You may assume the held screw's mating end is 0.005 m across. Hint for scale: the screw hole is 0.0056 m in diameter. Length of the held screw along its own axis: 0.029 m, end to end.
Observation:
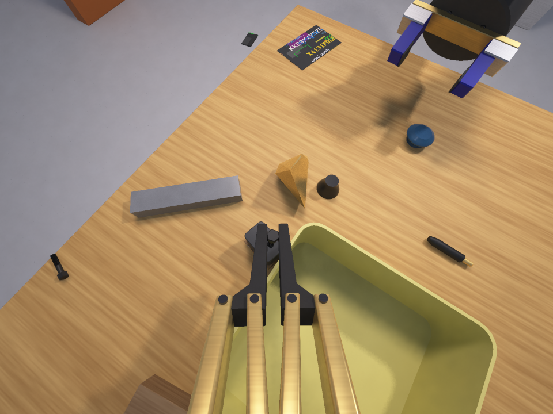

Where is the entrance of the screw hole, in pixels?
[270, 244]

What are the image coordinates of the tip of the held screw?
[270, 244]

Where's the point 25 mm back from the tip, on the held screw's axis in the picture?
[272, 236]

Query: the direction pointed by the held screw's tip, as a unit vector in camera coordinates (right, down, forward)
[-0.08, 0.34, 0.94]

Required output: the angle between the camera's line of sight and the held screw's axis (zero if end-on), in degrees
12°

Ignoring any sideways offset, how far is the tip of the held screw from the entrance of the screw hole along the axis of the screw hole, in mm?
Unclear from nearly end-on: probably 19 to 42 mm. A look from the side would help.

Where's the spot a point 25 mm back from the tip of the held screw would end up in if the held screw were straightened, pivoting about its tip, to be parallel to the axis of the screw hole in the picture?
[270, 236]

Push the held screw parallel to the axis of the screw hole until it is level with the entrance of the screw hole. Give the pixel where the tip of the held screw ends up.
[271, 252]

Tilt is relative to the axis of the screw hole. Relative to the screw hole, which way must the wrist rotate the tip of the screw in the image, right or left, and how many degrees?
Right, 4 degrees

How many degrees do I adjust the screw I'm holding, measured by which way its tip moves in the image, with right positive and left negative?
4°

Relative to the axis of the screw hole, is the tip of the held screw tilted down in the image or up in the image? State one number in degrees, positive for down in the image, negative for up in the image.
0

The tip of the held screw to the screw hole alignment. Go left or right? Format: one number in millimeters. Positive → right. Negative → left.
-0.4

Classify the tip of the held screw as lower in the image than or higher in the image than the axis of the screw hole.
lower

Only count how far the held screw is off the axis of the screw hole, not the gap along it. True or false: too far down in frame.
True
